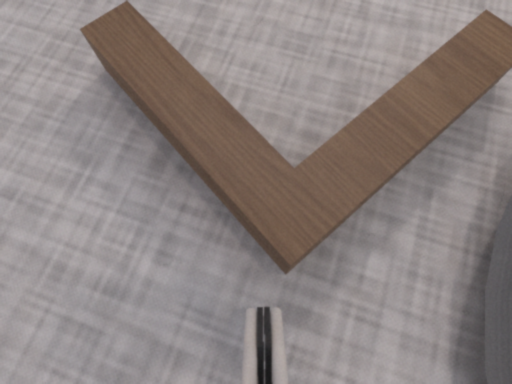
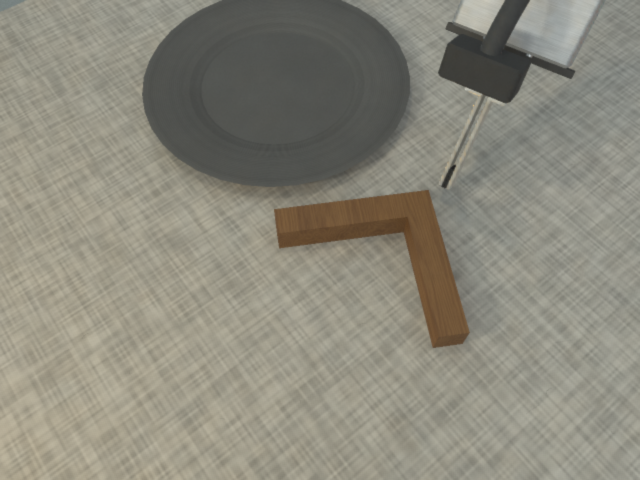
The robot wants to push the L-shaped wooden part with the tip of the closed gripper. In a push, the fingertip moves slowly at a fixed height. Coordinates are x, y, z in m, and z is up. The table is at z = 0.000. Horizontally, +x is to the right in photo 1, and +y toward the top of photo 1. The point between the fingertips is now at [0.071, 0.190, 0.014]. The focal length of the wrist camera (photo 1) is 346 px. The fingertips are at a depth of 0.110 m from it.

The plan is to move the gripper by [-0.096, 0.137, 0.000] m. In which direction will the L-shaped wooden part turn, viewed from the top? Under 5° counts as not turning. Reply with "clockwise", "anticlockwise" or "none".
none
